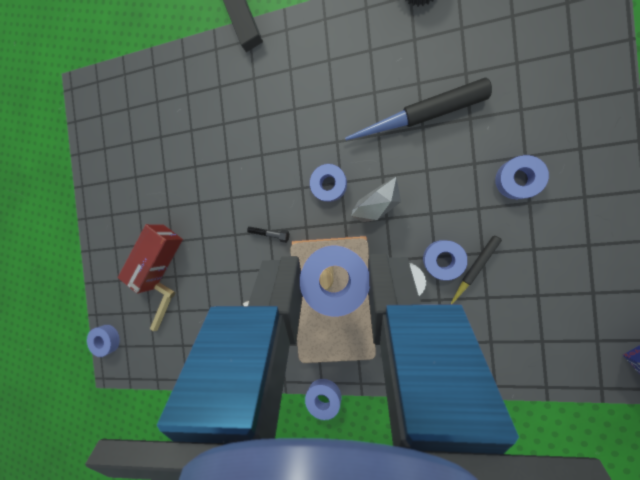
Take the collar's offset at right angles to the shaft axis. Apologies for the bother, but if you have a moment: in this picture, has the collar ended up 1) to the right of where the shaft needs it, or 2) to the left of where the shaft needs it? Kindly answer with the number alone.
1

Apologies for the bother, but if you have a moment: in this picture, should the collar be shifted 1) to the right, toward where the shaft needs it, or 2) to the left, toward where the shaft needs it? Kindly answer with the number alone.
2

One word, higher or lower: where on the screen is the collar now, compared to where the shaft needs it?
higher
